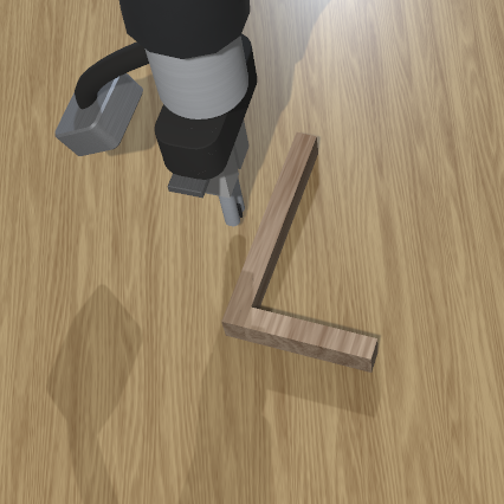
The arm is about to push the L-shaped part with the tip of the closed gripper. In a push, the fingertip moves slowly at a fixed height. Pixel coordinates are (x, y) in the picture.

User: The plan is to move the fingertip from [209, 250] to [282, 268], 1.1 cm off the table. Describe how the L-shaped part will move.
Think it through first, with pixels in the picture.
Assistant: In the picture, it goes mostly right.
The center of mass is at [285, 268].
The push's line passes through the center of mass.
Pushing right, through the center of mass, slides it with almost no turn.
Answer: It slides along with almost no turn.
